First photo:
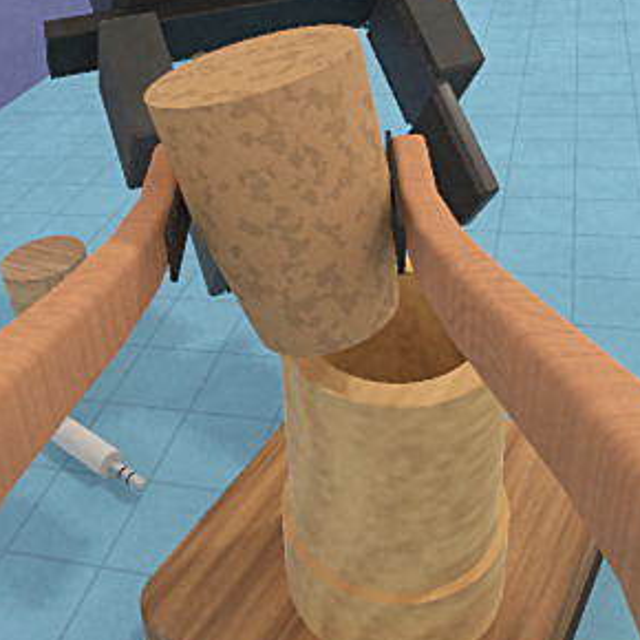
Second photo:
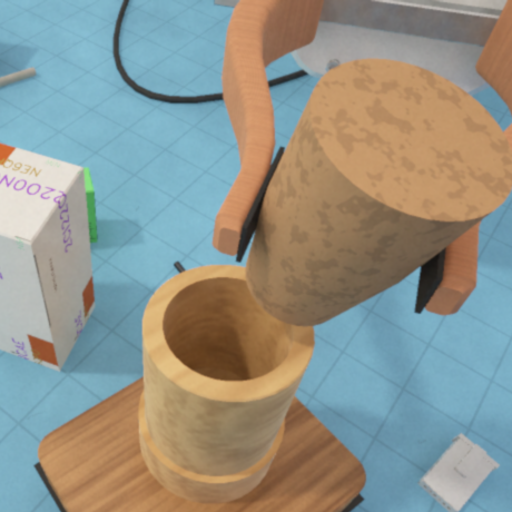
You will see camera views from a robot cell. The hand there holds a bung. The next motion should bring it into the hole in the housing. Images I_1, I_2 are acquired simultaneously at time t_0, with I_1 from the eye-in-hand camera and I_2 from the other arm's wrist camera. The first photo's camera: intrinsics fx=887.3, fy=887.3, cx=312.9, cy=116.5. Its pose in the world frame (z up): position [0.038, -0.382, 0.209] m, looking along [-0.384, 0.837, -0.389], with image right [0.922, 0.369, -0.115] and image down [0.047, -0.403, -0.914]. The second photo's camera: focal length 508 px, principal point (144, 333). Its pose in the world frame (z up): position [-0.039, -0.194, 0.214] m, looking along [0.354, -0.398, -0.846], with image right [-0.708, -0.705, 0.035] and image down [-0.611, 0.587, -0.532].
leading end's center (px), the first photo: (327, 311)
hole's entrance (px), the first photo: (393, 321)
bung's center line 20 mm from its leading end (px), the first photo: (294, 204)
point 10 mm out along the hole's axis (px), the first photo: (393, 276)
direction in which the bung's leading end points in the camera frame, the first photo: [0.26, 0.91, 0.31]
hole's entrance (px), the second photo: (227, 325)
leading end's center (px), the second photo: (295, 279)
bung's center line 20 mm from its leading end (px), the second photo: (337, 227)
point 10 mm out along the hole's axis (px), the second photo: (232, 298)
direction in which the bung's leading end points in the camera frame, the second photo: [-0.15, 0.42, 0.90]
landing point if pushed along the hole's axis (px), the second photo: (285, 309)
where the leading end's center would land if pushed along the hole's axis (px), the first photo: (330, 362)
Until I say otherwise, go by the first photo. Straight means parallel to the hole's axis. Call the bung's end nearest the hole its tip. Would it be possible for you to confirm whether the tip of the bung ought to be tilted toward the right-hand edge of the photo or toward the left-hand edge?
It ought to be tilted toward the left-hand edge.
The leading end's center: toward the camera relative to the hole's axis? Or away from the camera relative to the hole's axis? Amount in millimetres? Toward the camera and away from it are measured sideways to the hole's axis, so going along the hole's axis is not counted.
11 mm toward
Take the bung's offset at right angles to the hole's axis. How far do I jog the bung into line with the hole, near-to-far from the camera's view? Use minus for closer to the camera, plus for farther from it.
+11 mm
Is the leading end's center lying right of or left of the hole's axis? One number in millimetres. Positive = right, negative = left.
-11
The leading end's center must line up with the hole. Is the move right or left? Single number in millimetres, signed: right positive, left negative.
11
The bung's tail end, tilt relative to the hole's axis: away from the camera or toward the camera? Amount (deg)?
6.3° away
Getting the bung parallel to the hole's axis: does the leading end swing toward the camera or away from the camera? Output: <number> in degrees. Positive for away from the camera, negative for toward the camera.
6.3
